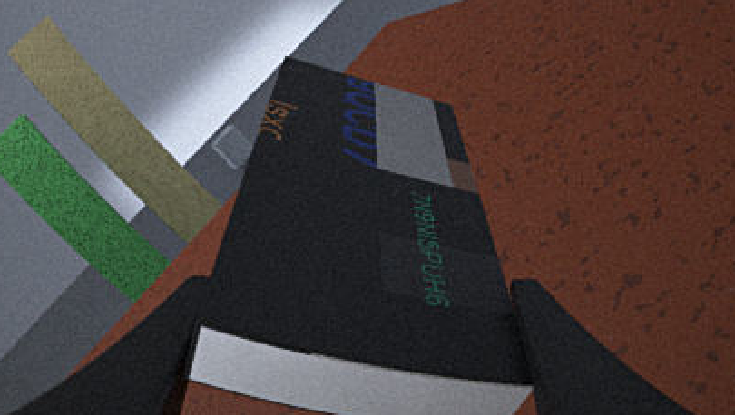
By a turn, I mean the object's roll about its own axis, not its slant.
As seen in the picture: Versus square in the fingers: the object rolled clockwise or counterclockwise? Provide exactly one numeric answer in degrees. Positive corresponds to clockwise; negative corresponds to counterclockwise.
19
